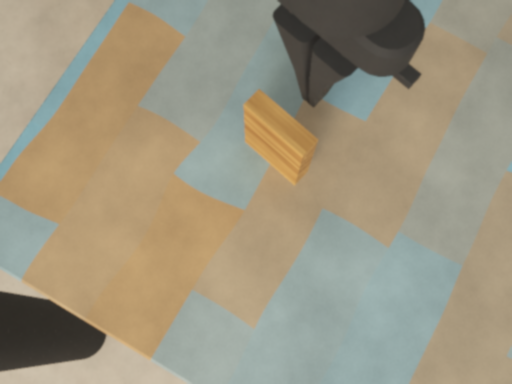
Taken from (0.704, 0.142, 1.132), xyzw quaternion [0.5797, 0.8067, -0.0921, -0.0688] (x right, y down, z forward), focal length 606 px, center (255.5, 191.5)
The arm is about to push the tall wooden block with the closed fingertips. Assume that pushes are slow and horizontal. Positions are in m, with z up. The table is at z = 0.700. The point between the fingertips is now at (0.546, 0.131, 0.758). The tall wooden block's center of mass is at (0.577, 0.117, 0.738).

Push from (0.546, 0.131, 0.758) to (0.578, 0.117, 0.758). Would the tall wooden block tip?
Yes.
